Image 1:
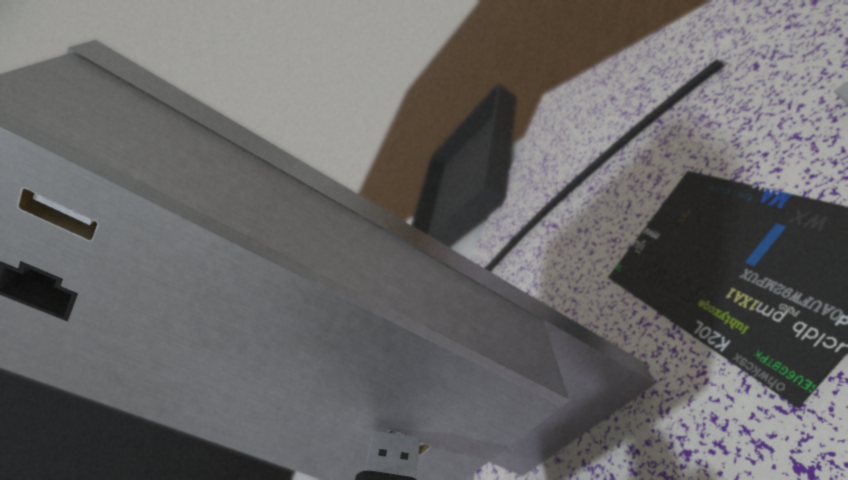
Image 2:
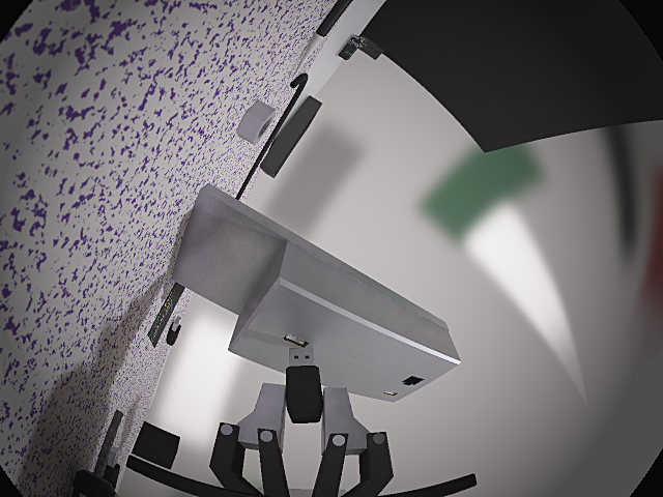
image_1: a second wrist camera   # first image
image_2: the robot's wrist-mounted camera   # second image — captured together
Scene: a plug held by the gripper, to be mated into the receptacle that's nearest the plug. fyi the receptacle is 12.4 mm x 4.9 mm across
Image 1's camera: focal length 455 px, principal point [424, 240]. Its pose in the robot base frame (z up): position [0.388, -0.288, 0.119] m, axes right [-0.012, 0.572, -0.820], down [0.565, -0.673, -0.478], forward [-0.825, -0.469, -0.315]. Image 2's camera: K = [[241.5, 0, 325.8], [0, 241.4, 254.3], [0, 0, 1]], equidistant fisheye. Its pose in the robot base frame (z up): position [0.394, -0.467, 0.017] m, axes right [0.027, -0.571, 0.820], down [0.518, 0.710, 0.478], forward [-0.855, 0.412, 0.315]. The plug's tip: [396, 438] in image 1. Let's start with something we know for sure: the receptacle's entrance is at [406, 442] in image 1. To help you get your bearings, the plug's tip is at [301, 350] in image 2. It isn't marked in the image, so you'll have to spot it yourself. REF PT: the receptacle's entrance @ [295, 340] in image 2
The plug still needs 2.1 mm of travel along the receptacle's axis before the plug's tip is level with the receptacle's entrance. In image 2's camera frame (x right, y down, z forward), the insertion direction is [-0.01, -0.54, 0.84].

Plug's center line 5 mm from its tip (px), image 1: [393, 457]
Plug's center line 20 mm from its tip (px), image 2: [303, 385]
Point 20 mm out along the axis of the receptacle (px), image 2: [292, 376]
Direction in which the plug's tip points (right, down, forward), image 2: [-0.12, -0.55, 0.83]
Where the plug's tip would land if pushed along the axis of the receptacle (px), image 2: [301, 346]
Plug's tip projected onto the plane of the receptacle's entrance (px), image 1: [397, 431]
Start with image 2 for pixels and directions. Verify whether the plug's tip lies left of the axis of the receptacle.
No
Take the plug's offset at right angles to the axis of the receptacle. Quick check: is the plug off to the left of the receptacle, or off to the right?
It's off to the right.
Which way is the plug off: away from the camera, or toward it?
away
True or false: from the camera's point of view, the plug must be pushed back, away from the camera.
False
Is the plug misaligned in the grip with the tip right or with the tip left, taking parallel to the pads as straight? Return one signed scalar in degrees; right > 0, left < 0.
-6
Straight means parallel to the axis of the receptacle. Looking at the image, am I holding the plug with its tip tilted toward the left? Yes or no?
Yes
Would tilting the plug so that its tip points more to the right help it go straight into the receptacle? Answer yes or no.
yes
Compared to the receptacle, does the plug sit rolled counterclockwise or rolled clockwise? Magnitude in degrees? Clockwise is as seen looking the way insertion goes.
30° counterclockwise
